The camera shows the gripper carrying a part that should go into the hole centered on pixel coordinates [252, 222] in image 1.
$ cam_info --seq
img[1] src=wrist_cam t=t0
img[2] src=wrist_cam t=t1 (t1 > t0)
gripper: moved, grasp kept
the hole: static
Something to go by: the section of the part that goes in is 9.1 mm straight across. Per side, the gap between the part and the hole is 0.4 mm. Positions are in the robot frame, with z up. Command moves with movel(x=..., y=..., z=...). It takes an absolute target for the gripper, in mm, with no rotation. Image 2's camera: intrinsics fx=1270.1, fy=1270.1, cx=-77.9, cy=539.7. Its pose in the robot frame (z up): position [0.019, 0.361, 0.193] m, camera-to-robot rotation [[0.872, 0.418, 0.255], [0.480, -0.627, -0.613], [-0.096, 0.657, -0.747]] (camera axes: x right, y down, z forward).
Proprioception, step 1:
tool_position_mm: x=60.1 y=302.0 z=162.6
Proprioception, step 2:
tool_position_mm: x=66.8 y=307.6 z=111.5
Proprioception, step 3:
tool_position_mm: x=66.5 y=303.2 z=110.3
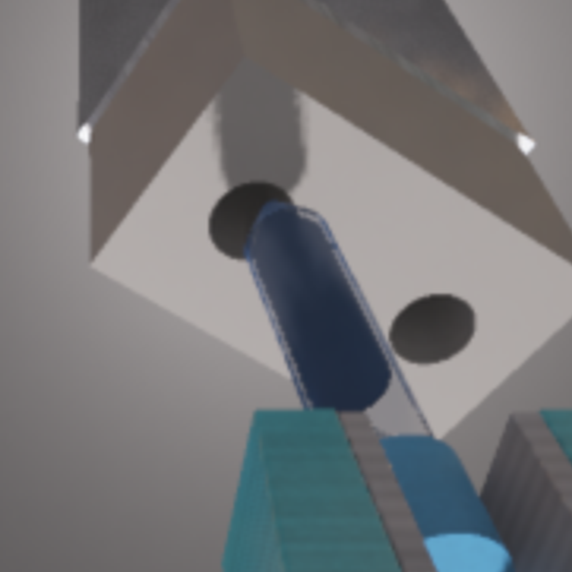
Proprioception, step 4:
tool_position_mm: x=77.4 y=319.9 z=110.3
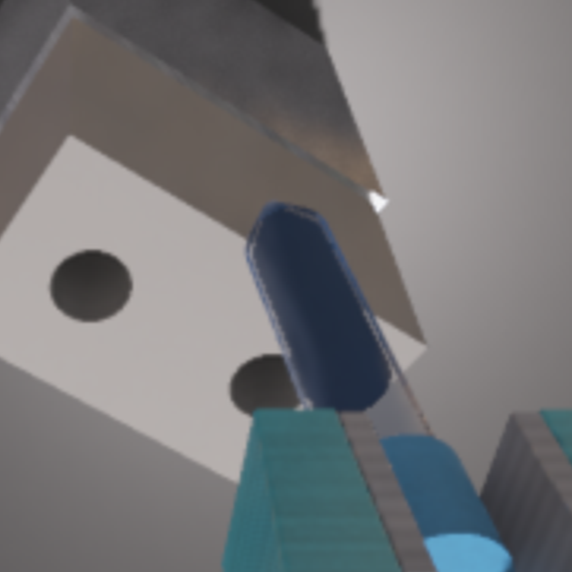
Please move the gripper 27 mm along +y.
movel(x=77.4, y=346.9, z=110.3)
